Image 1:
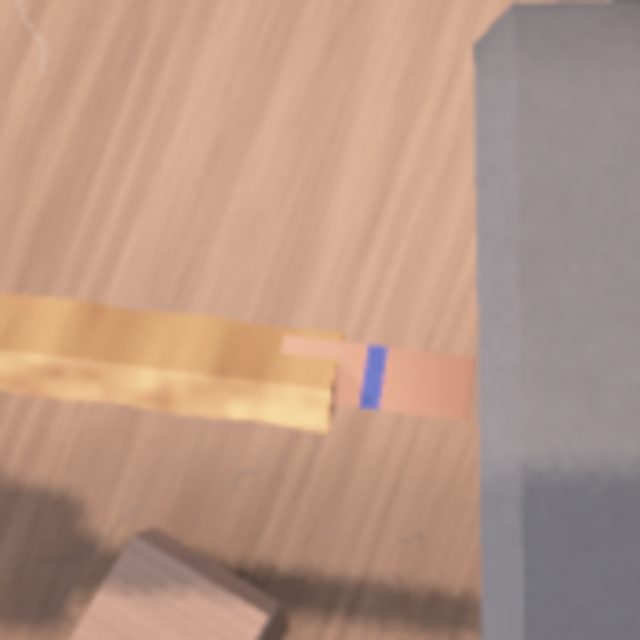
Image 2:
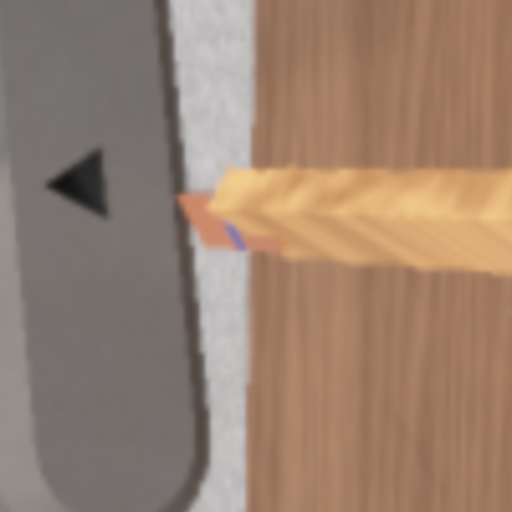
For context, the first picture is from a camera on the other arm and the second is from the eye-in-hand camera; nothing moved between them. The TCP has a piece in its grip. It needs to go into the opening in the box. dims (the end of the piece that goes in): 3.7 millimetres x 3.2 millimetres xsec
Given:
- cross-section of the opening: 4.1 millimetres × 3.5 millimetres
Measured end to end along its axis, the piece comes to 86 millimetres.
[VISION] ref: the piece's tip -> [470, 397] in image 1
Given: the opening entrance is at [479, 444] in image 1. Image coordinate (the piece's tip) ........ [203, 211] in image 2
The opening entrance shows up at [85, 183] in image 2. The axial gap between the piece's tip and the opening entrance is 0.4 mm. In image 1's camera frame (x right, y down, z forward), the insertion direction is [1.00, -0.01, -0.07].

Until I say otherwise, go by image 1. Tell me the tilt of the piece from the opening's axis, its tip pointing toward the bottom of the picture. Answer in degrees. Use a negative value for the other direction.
8
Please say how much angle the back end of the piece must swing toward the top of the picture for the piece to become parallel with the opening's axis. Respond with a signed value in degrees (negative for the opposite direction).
-8
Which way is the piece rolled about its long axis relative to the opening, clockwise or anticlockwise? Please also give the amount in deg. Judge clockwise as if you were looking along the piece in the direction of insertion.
32° clockwise
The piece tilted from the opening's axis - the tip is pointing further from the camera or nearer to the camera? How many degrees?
1° further
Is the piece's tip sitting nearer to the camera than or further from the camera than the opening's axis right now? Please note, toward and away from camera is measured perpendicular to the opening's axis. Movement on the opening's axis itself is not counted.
further
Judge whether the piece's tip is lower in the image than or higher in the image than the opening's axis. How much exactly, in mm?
2.3 mm higher
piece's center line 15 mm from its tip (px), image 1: [186, 363]
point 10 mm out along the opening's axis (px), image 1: [272, 446]
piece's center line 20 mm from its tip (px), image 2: [372, 217]
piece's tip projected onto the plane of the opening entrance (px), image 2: [200, 212]
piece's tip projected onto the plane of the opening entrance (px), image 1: [478, 397]
